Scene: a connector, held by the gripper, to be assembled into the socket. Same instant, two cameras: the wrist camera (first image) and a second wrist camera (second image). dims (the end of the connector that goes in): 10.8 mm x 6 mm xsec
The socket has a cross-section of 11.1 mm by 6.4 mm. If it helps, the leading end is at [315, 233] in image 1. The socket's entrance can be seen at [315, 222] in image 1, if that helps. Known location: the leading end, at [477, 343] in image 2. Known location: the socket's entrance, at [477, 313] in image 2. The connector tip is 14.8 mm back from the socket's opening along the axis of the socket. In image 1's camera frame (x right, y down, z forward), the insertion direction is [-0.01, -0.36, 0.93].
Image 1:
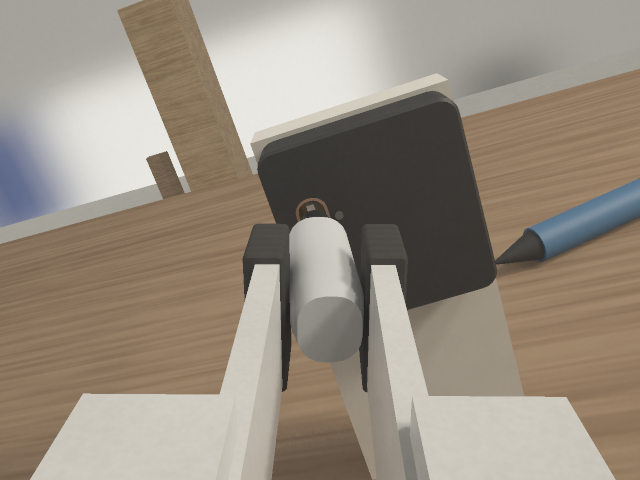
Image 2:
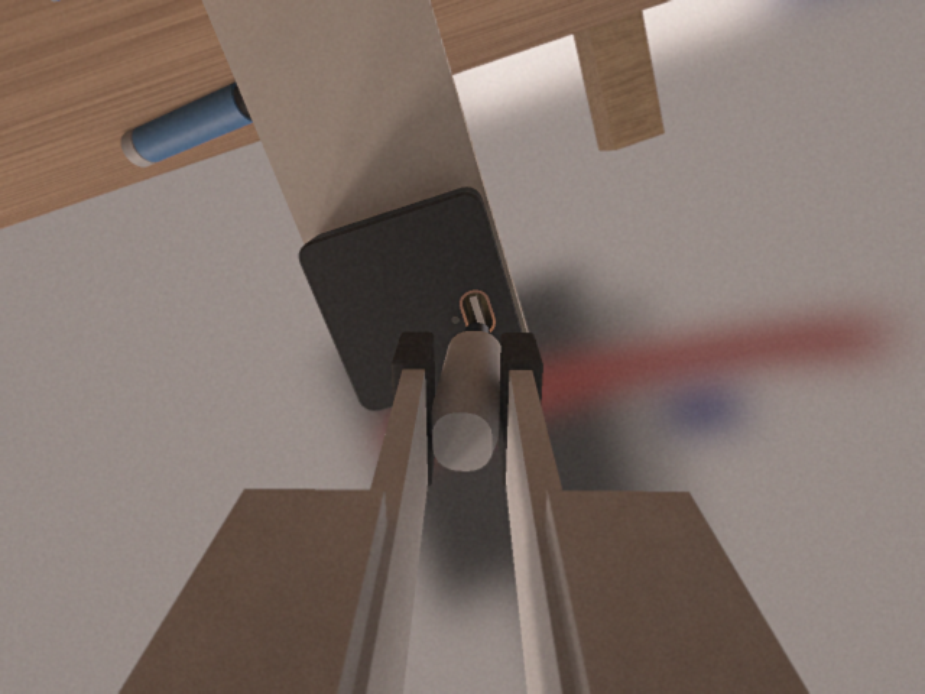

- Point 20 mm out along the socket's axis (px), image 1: [315, 253]
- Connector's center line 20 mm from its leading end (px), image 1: [320, 269]
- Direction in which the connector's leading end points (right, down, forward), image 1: [-0.06, -0.34, 0.94]
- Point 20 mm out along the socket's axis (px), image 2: [476, 340]
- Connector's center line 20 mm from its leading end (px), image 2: [471, 380]
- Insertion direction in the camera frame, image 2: [0.03, -0.37, 0.93]
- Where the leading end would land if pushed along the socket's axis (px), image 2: [477, 323]
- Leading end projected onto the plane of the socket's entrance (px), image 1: [315, 211]

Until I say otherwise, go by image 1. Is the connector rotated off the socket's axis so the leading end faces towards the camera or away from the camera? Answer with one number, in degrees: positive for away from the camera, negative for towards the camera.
1

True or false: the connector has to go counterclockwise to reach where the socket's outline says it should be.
True.

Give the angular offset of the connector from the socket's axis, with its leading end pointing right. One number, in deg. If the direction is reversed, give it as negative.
-3

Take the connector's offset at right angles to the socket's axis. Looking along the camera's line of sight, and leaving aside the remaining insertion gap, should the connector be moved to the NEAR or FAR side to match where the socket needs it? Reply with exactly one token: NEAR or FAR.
FAR

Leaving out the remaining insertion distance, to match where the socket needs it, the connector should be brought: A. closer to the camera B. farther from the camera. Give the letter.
B
